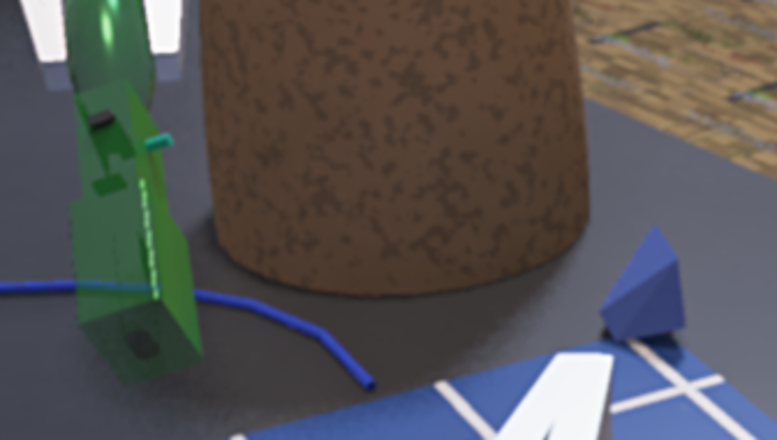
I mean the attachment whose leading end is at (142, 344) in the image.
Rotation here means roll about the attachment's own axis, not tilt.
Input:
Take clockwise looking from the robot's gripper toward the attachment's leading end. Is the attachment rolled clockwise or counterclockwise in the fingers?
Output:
clockwise
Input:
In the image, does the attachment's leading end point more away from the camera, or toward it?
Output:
toward
